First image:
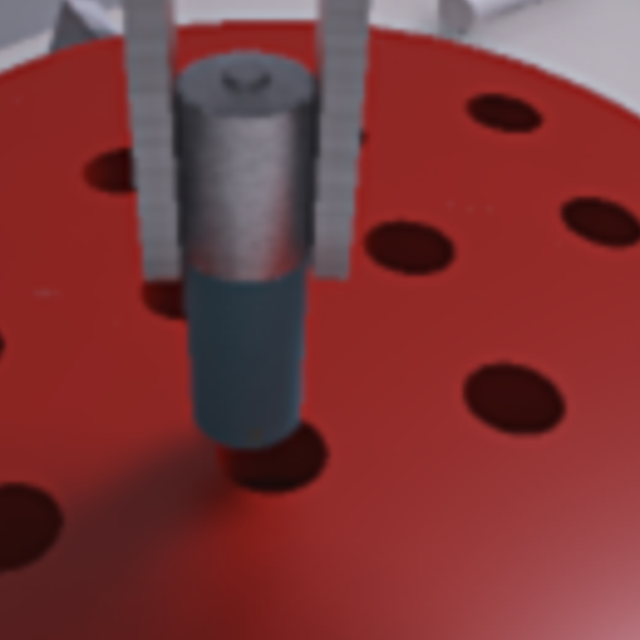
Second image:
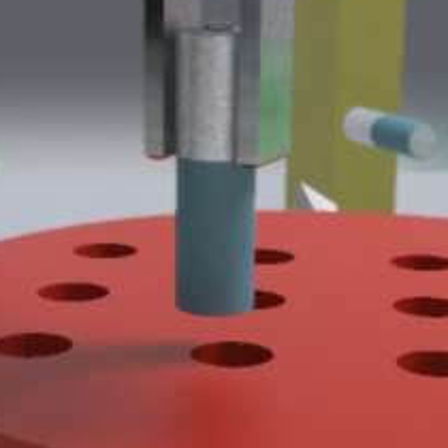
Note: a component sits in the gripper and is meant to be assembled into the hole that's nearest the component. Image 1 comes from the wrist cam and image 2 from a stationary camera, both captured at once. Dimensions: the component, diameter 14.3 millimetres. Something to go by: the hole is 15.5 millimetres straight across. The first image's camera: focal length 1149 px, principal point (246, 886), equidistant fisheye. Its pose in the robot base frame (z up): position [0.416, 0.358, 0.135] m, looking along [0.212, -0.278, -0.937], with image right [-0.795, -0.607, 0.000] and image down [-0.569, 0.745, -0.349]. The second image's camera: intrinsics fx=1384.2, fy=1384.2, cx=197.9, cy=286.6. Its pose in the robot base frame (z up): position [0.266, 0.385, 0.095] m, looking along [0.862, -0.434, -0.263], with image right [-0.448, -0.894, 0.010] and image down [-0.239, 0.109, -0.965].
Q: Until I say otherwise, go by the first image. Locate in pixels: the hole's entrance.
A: (272, 452)
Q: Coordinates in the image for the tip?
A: (246, 410)
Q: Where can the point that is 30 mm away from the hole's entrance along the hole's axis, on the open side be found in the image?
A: (276, 285)
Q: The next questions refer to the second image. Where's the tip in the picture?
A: (214, 307)
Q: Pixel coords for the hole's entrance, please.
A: (231, 354)
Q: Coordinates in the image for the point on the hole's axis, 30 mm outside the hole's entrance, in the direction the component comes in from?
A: (234, 193)
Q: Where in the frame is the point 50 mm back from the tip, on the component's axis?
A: (217, 29)
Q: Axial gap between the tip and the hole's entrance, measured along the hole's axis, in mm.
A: 9 mm
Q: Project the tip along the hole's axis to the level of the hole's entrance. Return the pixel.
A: (213, 351)
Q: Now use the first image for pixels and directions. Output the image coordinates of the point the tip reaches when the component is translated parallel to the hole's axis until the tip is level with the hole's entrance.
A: (246, 453)
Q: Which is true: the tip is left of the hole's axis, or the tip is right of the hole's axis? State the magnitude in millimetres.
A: Left, 4 mm
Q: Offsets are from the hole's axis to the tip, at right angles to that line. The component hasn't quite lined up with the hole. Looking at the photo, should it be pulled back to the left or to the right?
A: It should be pulled back to the right.
